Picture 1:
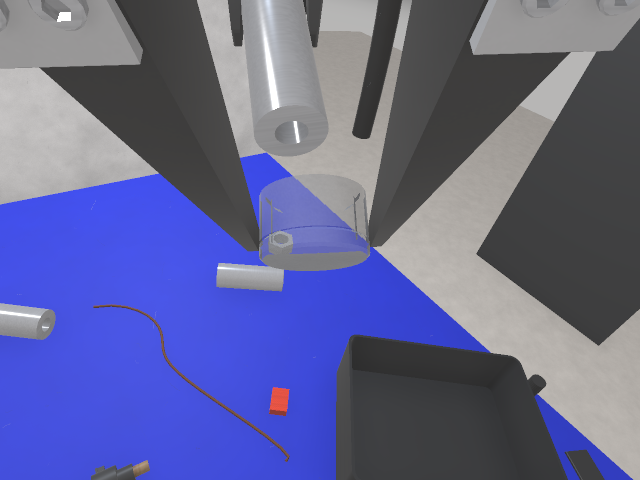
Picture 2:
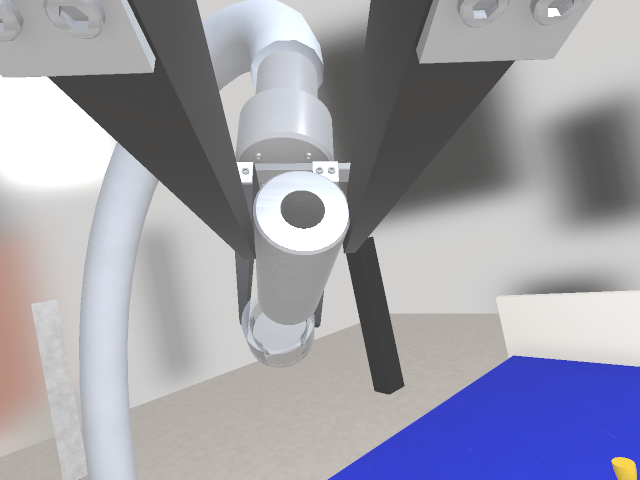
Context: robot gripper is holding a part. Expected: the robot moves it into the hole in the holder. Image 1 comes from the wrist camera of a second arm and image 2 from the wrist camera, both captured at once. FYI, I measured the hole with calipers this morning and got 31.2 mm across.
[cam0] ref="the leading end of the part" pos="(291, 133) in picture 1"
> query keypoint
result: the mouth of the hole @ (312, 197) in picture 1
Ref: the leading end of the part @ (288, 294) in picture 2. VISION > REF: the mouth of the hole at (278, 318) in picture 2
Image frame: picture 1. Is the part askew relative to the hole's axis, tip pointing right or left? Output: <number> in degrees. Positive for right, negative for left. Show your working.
Tip at (291, 133)
50 mm back along its center line: (278, 45)
If it were straight, that would be at (289, 30)
The difference has a component of 12.4 px left
At about 2.29 px/mm, that's 12.4 / 2.29 = 5.4 mm
Its back end leans asin(5.4 / 50) = 6° that way, so its tip points right
Answer: 6
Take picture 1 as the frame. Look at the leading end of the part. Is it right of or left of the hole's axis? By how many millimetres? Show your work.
Tip at (291, 133), hole at (312, 197)
Gap along the axis ≈ 27.7 mm
Pushed straight in, it lands at (293, 198)
Its miss has a component of 19.7 px left
Scale that way ≈ 2.68 px/mm
Offset = 19.7 / 2.68 = 7.4 mm
Answer: 7.4 mm left
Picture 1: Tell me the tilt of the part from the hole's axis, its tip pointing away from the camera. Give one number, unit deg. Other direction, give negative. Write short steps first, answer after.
Tip at (291, 133)
50 mm back along its center line: (278, 45)
If it were straight, that would be at (289, 30)
The difference has a component of 13.3 px farther from the camera
At about 1.81 px/mm, that's 13.3 / 1.81 = 7.3 mm
Its back end leans asin(7.3 / 50) = 8° that way, so its tip points closer to the camera
Answer: -8
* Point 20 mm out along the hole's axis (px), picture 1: (311, 149)
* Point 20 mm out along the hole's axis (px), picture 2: (274, 301)
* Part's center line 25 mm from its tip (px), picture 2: (291, 275)
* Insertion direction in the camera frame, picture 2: [-0.01, 0.57, 0.82]
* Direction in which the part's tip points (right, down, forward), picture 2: [-0.13, 0.44, 0.89]
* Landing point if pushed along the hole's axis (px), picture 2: (291, 318)
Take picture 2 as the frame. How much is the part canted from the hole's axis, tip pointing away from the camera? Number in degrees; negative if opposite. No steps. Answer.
9
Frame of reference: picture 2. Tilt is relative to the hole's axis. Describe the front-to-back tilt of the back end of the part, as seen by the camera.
Leaning toward the camera
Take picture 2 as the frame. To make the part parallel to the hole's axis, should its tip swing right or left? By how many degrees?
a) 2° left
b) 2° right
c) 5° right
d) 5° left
c
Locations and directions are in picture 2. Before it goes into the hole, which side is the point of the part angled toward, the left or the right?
It's angled toward the left.
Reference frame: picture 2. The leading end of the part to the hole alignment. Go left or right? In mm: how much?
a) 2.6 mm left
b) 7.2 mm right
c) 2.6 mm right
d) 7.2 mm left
d
